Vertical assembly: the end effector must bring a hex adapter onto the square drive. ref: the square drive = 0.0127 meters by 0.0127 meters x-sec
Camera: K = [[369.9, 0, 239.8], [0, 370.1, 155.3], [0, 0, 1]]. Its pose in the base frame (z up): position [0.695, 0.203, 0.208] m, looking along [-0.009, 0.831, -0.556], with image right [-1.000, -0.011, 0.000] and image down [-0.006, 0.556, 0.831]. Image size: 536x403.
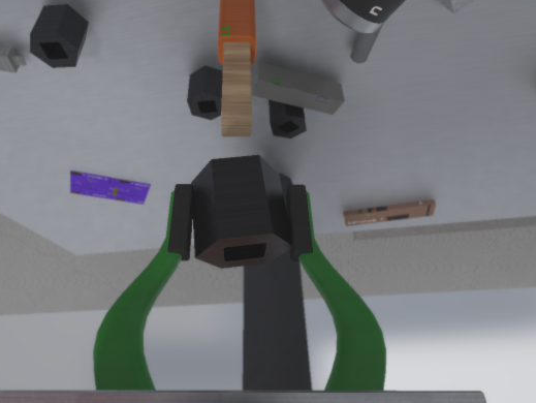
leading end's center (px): [235, 177]
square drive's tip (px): [236, 127]
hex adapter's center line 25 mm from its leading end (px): [244, 245]
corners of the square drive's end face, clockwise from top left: [220, 118], [252, 118], [250, 136], [221, 136]
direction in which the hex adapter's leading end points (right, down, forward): [-0.12, -0.83, 0.55]
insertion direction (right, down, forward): [0.00, -0.83, 0.56]
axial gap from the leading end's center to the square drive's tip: 30.1 mm
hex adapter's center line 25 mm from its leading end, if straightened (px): [234, 245]
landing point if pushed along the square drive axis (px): [235, 112]
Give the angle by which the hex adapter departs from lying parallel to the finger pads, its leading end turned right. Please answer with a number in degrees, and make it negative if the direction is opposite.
-7
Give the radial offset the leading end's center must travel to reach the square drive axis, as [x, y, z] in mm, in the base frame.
[-0.3, 10.0, 0.0]
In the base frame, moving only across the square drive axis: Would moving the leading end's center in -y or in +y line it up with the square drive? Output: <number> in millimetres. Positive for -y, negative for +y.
-10.0
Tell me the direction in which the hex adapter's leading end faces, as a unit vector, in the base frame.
[0.12, 0.00, -0.99]
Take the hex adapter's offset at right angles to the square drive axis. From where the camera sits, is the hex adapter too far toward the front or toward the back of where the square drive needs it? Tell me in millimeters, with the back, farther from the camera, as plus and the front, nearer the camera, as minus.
-10.0 mm
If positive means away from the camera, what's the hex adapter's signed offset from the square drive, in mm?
-10.0 mm
